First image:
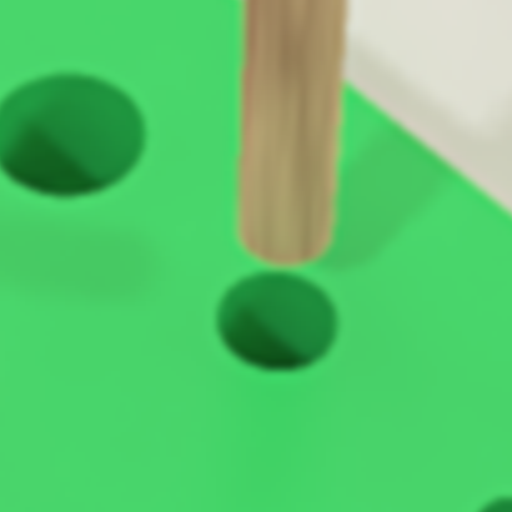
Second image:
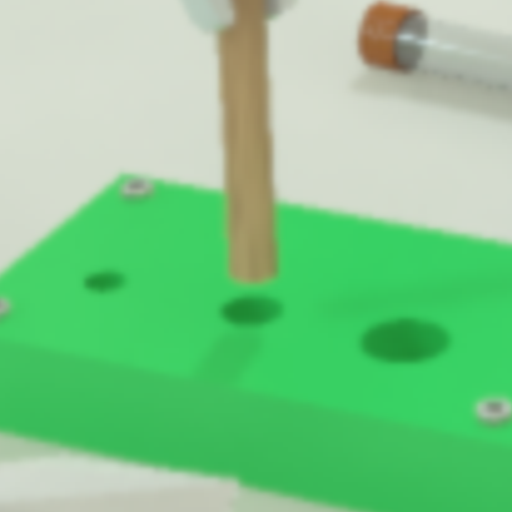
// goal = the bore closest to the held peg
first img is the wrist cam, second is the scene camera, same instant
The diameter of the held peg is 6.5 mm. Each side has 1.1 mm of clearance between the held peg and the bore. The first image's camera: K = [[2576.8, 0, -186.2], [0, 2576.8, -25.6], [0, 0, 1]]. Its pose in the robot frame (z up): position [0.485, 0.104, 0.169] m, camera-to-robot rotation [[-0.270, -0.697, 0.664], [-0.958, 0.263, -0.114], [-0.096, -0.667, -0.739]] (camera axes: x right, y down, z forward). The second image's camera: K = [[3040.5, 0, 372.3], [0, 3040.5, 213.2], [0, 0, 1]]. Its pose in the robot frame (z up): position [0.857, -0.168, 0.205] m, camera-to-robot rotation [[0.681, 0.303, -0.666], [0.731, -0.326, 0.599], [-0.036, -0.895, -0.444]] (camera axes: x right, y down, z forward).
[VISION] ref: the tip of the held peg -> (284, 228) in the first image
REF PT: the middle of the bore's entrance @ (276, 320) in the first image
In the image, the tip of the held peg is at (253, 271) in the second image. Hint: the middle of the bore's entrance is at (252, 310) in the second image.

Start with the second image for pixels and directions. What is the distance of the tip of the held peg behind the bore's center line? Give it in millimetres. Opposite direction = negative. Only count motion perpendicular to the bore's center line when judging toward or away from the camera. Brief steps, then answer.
The second image: tip at (253, 271), bore at (252, 310)
The first image: tip at (284, 228), bore at (276, 320)
Let g be the gap along the axis, d the offset away from the second image's camera, and s the offset to the right in the second image
s ≈ 0.6 mm
In the second image it looks 5.1 mm out along the axis: 0.88 g + 0.47 d = 5.1
In the first image it looks 6.4 mm out along the axis: 0.57 g - 0.8 d + 0.2 s = 6.4
Solving: g = 7.2 mm, d = -2.7 mm
Answer: -2.7
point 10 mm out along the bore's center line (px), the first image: (282, 237)
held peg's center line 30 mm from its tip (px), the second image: (243, 62)
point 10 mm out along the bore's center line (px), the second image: (247, 243)
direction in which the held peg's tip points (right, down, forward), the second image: [0.03, 0.90, 0.45]
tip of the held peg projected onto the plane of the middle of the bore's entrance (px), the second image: (256, 320)
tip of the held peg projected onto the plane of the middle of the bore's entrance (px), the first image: (280, 288)
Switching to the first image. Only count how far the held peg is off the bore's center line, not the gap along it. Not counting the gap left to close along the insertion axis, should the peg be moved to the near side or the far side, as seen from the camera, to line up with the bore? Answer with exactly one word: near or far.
near
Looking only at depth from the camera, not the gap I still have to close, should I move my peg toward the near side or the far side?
Toward the near side.
